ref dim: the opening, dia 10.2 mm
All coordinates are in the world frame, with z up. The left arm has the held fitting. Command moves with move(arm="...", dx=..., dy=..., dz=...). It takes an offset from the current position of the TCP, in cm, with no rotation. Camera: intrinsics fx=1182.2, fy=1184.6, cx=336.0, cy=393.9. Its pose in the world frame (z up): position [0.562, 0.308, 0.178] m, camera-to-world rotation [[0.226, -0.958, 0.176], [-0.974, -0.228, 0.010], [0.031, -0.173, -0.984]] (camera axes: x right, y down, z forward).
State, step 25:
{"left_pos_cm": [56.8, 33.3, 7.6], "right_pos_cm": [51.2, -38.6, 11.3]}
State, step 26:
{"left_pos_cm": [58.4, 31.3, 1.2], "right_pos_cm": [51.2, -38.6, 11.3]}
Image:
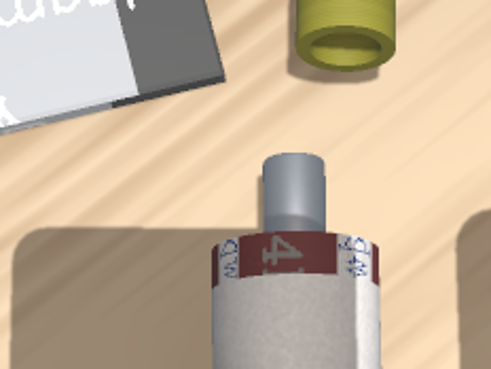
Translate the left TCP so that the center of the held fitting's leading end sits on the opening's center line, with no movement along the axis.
move(arm="left", dx=0.2, dy=-0.7, dz=0.0)
